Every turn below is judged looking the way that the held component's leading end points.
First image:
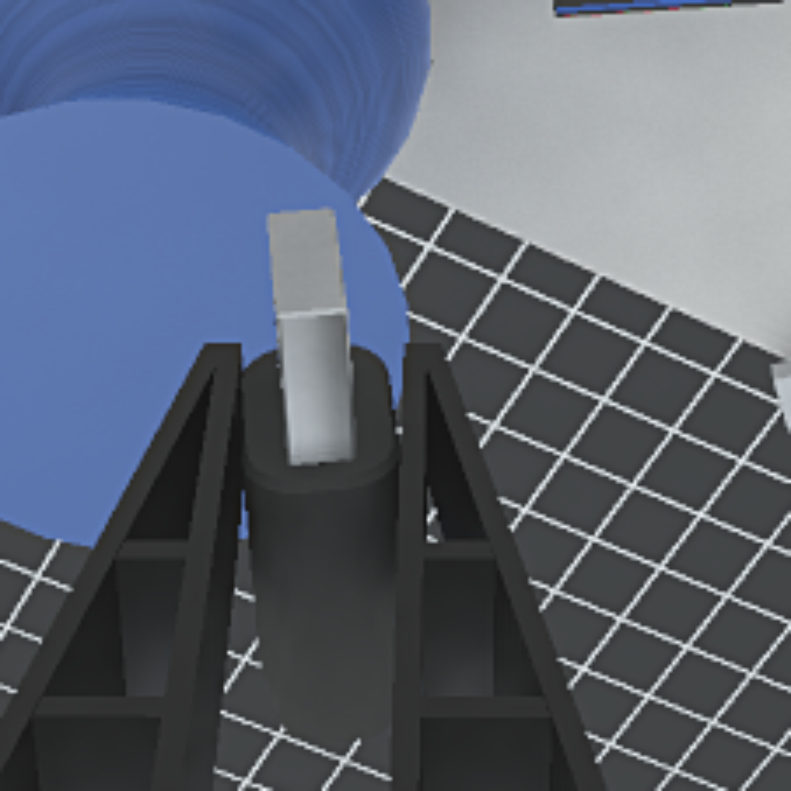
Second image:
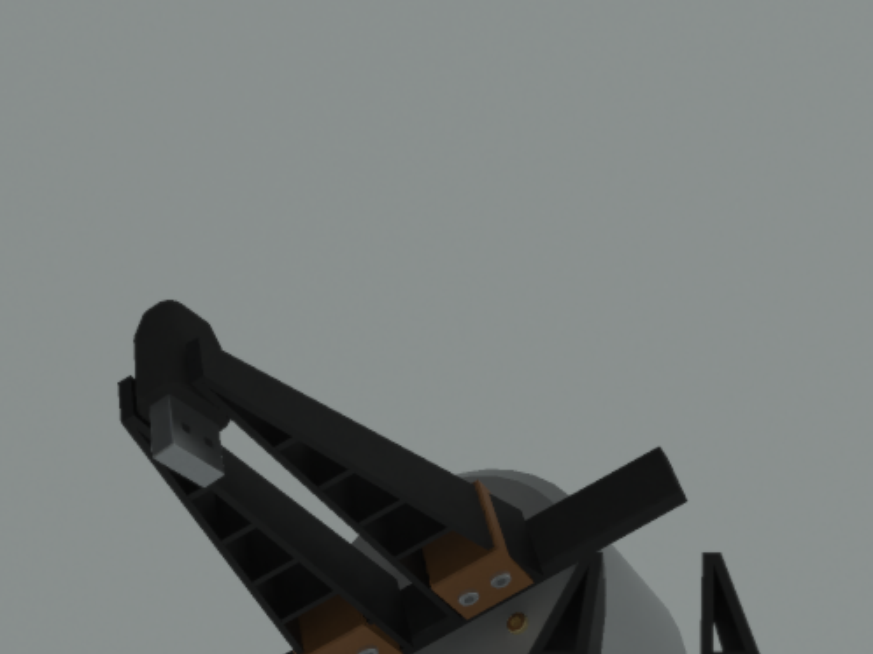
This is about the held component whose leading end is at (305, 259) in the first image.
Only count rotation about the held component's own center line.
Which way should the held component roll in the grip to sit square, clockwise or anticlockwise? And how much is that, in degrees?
7° anticlockwise

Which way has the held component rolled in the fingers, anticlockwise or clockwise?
Clockwise
